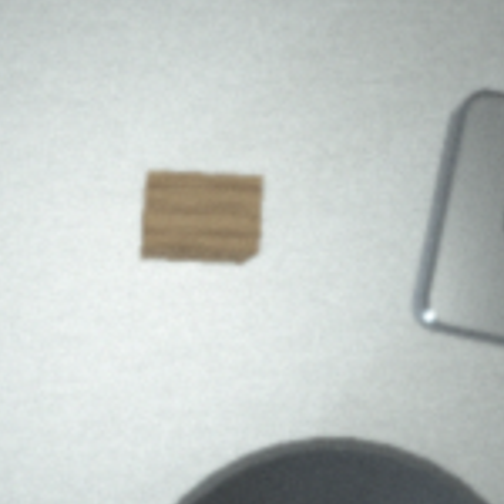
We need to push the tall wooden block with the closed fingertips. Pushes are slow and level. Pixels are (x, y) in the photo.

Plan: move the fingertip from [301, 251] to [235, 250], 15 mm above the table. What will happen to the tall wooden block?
It slides, and turns clockwise by about 10° (seen from above).
